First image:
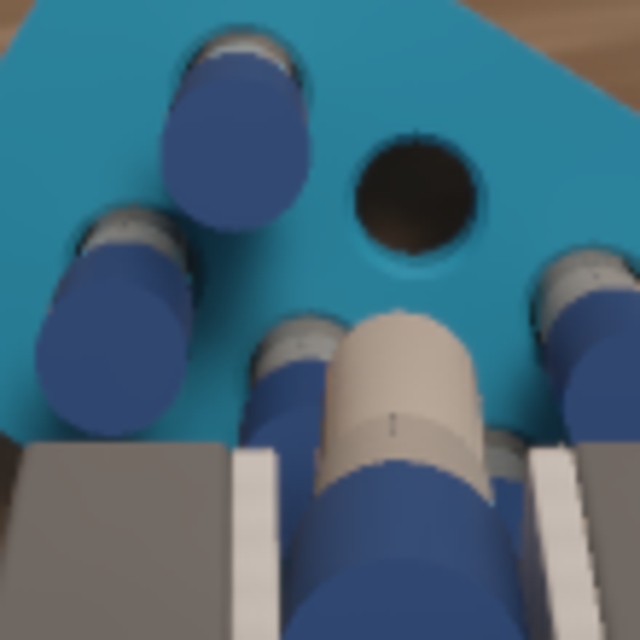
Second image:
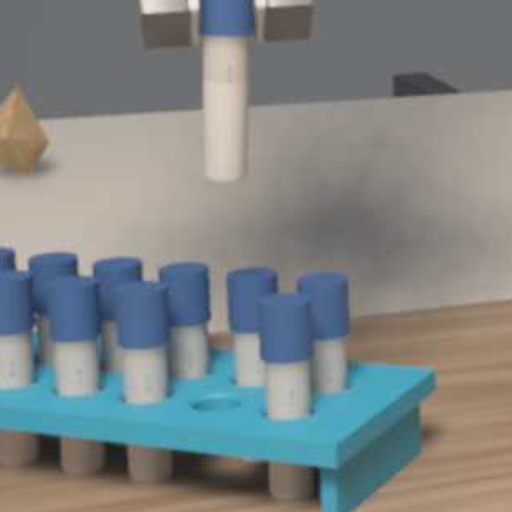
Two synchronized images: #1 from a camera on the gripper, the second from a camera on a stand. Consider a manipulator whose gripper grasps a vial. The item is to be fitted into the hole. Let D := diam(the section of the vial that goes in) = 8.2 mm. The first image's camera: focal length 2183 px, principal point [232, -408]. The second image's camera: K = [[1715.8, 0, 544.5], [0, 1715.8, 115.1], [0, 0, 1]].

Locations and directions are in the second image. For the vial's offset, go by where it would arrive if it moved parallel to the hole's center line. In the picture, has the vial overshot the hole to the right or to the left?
It has overshot to the right.
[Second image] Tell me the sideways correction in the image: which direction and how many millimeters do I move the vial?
Left, 3 mm
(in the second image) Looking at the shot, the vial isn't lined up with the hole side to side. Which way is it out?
Right
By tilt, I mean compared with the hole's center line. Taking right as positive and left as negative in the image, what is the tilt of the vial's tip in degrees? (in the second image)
-3°
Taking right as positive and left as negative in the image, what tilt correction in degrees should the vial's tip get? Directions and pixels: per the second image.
3°
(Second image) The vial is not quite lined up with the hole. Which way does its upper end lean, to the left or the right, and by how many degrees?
To the right, 3°
